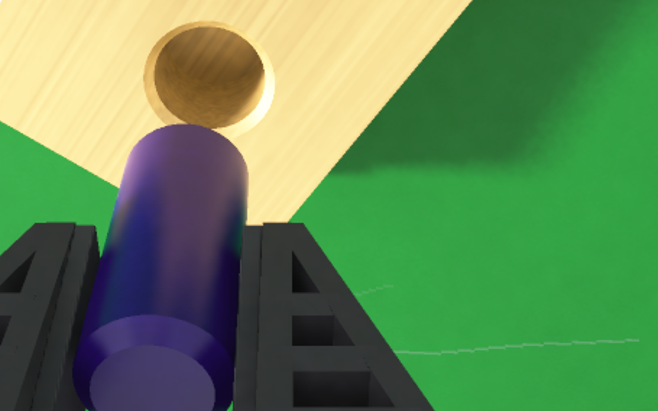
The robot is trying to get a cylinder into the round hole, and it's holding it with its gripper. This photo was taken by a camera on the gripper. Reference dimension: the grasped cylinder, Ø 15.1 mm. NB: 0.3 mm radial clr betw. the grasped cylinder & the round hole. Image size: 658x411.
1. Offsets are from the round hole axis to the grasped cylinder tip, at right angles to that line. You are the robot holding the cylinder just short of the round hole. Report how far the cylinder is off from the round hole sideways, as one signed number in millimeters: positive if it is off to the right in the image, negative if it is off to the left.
-1.0 mm

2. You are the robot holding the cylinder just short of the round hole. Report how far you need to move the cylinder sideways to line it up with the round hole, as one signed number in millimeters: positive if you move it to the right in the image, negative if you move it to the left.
+1.0 mm

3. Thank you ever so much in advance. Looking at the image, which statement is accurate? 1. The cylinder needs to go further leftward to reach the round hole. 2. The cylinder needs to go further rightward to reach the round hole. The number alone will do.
2

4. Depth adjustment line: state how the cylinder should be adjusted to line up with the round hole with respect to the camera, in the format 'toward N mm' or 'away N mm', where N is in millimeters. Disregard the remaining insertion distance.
toward 1.5 mm

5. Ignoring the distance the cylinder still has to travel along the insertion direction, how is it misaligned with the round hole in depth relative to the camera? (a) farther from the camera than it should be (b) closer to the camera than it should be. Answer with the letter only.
a

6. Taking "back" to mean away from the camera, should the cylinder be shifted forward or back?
forward
